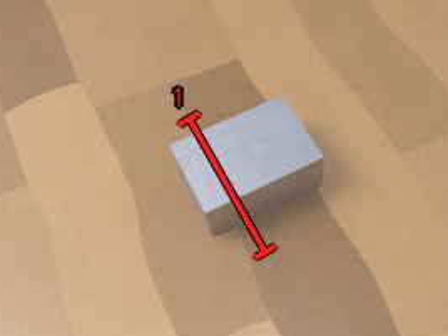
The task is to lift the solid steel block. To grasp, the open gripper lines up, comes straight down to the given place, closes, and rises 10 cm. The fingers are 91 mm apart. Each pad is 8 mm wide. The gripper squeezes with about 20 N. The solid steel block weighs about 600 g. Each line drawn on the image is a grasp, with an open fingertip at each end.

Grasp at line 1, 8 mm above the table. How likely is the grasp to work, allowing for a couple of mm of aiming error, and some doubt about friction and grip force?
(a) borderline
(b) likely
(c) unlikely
b
